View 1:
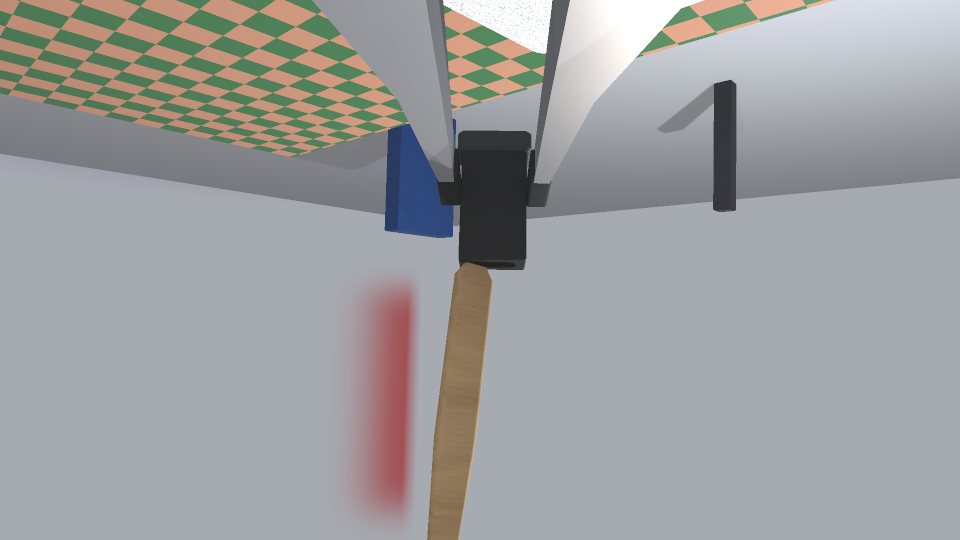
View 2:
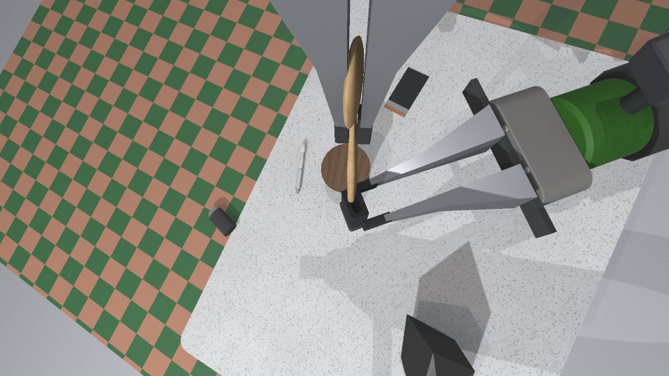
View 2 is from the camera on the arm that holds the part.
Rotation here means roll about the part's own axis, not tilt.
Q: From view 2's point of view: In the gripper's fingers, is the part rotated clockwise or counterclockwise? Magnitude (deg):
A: Clockwise, 7.5°
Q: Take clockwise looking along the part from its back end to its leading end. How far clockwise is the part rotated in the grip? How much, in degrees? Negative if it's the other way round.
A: 7.5
